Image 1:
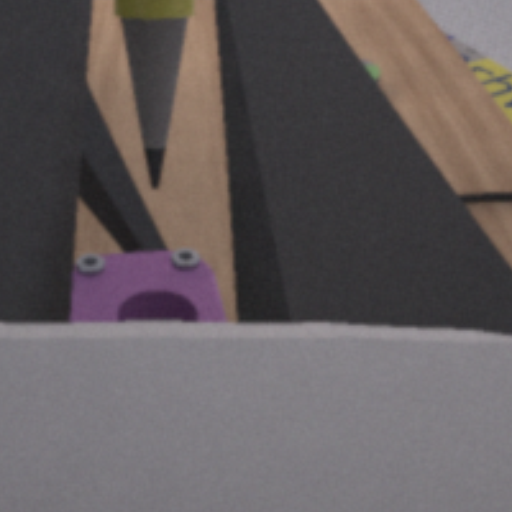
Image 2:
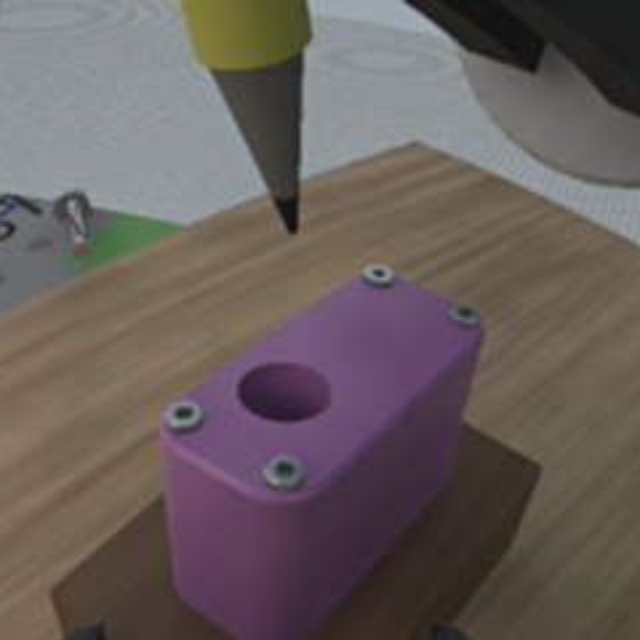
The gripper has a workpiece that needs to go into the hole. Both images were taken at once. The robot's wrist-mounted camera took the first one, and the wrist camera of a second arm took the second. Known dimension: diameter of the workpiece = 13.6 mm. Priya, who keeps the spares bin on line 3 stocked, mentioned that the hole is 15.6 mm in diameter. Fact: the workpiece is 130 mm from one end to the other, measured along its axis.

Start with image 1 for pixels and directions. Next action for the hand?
Swing the workpiece's back end 17° nearer to the camera, pivoting on its lower end. Move the workpiece 0.8 mm nearer to the camera. Then push it straight in.
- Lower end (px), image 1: [154, 187]
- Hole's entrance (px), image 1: [157, 315]
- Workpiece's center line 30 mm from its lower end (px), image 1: [154, 17]
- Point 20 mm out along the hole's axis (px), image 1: [157, 235]
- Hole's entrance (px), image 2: [284, 391]
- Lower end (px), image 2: [293, 231]
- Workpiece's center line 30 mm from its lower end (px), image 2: [253, 45]
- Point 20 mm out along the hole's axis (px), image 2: [291, 288]
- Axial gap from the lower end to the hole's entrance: 30.0 mm
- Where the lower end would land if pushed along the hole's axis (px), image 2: [283, 394]
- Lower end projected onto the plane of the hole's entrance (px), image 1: [155, 313]

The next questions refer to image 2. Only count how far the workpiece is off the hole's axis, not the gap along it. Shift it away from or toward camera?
Away
